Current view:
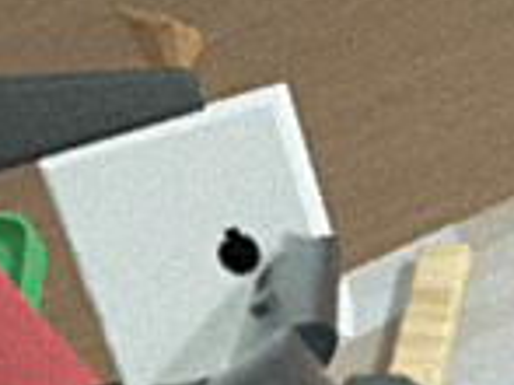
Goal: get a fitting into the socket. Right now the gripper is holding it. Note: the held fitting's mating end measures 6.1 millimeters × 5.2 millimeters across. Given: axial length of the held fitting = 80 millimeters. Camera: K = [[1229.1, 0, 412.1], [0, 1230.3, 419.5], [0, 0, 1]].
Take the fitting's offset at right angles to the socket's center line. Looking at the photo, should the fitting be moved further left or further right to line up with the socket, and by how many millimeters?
Further left, 9.0 mm
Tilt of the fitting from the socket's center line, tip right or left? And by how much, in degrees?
0°
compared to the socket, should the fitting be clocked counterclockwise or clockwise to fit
clockwise
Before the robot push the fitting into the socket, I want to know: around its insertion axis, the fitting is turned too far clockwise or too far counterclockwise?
Too far counterclockwise
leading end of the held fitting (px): x=301, y=251
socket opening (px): x=239, y=254
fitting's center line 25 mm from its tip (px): x=293, y=294
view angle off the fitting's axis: 12°
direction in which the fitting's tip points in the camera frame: [-0.04, -0.34, 0.94]
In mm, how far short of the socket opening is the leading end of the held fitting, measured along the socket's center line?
Unclear when looking along the axis: probably 0 to 17 mm. A side view would help.
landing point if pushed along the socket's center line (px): x=301, y=250
